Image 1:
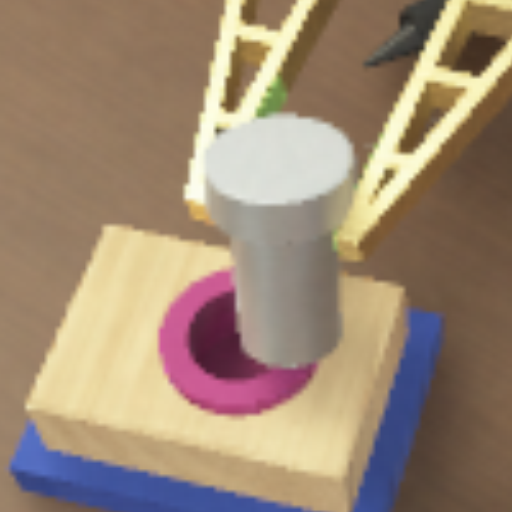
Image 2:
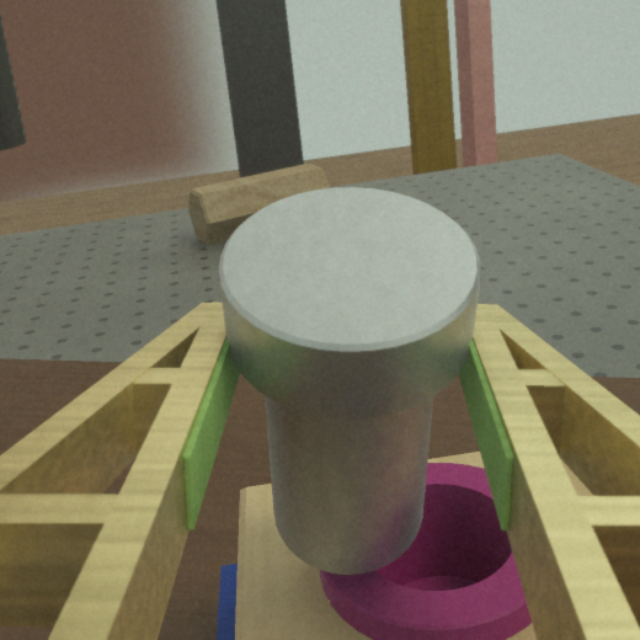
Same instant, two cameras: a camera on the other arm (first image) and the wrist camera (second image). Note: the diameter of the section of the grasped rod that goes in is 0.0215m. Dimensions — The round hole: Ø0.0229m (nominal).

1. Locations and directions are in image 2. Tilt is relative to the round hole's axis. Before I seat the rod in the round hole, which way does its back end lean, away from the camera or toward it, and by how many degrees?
Toward the camera, by 18 degrees.
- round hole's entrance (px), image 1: [240, 334]
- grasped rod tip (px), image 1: [291, 340]
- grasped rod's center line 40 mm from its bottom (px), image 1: [280, 186]
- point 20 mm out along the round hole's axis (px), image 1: [228, 285]
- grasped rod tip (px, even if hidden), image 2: [348, 512]
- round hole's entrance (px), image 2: [436, 532]
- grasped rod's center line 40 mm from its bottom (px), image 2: [349, 303]
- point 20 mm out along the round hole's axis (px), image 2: [426, 411]
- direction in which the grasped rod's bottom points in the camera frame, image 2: [-0.01, 0.83, 0.55]
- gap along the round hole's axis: 4.8 mm
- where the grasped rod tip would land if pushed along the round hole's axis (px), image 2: [351, 540]
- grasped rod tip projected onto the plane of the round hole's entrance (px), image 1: [294, 351]
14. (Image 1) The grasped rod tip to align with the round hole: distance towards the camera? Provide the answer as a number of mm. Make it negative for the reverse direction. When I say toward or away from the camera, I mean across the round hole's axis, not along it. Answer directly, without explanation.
-7.1
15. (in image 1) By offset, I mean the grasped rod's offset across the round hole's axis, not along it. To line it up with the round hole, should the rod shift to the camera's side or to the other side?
the other side
